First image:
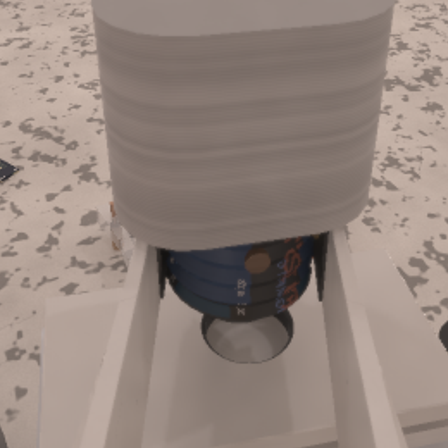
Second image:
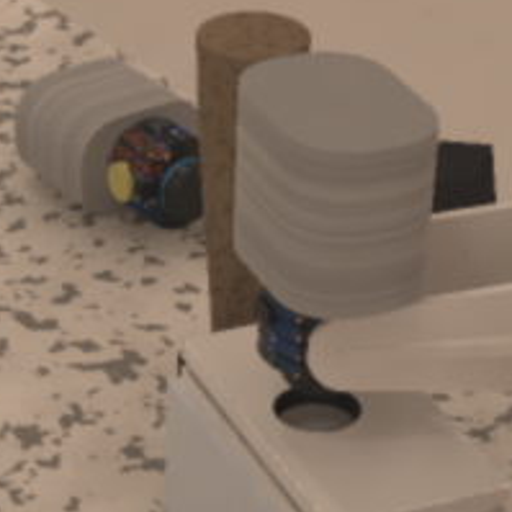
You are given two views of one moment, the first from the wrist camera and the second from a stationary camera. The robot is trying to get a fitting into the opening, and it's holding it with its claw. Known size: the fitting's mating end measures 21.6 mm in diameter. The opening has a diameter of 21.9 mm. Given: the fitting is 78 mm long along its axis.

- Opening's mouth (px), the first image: [247, 324]
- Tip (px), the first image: [238, 290]
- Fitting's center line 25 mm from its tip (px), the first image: [239, 211]
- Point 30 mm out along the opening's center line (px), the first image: [248, 234]
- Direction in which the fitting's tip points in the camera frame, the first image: [0.00, 0.87, 0.50]
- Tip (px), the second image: [321, 374]
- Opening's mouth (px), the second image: [317, 408]
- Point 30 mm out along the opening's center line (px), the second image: [322, 311]
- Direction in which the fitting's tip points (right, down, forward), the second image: [-0.02, 0.80, 0.60]
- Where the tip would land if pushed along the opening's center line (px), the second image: [319, 412]
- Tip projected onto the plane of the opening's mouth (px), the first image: [238, 324]

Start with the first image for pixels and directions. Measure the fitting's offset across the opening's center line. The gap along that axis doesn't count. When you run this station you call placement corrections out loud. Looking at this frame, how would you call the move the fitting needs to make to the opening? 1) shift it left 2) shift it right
2
